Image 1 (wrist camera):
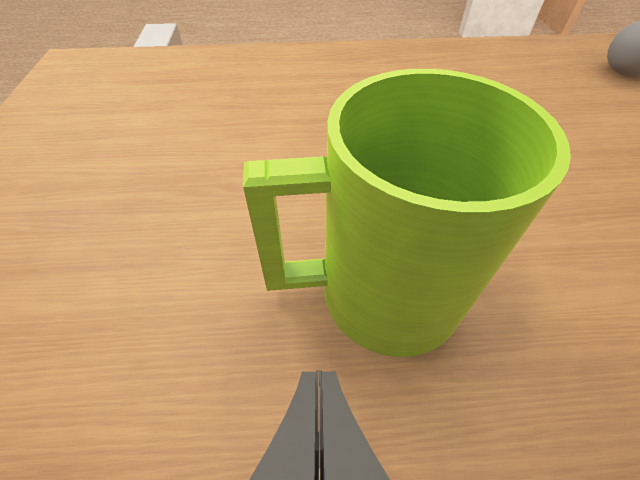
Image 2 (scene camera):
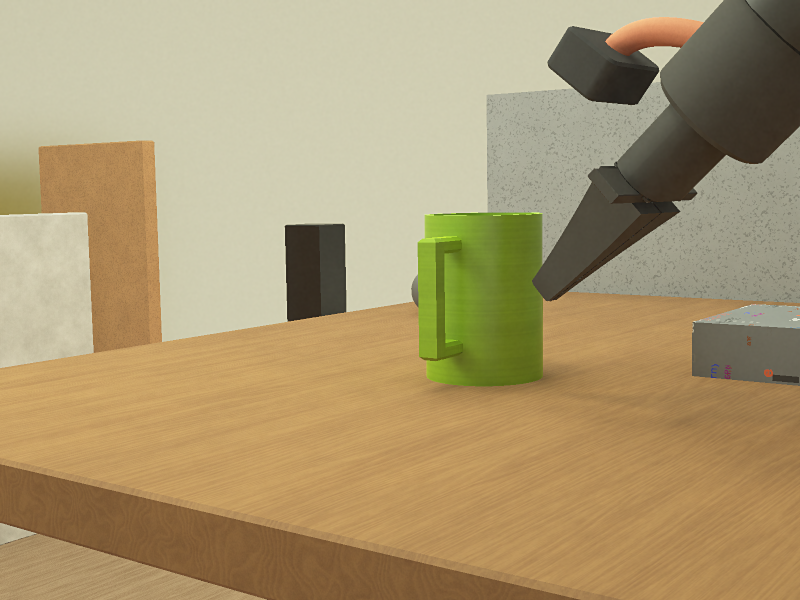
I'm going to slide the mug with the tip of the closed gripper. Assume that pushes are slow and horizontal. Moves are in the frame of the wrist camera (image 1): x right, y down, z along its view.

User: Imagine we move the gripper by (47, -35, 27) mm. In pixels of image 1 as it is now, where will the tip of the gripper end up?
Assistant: (450, 262)

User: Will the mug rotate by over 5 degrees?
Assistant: Yes.

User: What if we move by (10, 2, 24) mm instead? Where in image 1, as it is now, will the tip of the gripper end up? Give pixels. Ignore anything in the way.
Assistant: (348, 370)

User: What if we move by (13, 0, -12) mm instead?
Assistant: (373, 413)
